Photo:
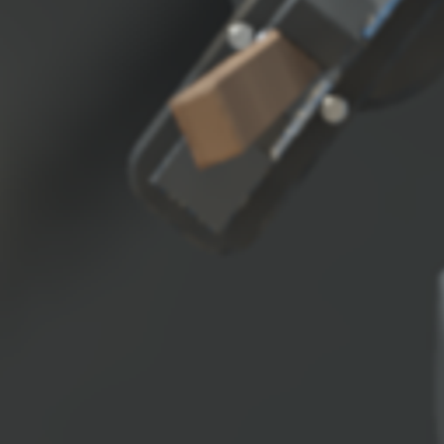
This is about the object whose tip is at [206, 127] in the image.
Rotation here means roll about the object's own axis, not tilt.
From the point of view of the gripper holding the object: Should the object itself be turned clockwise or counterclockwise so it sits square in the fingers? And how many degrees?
clockwise, 29°

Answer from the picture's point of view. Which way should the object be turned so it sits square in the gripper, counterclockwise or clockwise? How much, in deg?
counterclockwise, 29°

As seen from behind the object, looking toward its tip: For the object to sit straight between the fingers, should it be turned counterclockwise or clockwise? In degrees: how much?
clockwise, 29°
